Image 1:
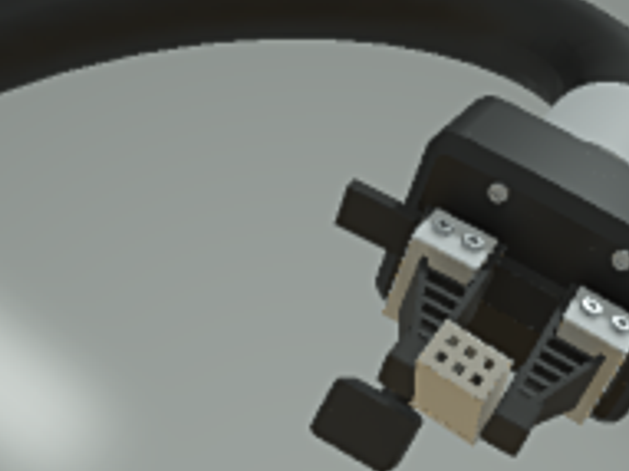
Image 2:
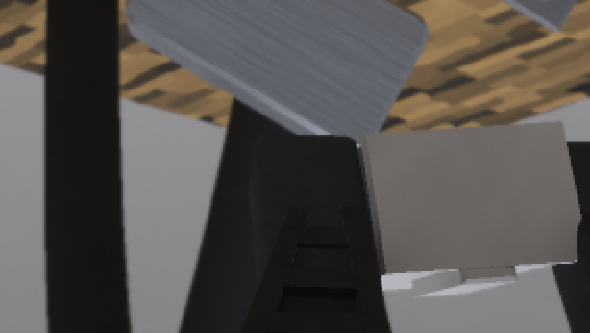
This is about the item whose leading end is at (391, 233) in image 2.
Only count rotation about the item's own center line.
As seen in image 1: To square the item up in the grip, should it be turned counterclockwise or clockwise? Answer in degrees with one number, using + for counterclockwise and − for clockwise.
5.5
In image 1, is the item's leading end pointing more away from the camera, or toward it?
Toward
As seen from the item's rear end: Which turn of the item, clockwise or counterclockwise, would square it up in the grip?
Clockwise
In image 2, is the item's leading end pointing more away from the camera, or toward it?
Away
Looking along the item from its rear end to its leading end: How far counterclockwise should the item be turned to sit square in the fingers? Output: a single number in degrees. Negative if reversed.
-5.5
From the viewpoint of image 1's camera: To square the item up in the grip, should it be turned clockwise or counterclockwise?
Counterclockwise
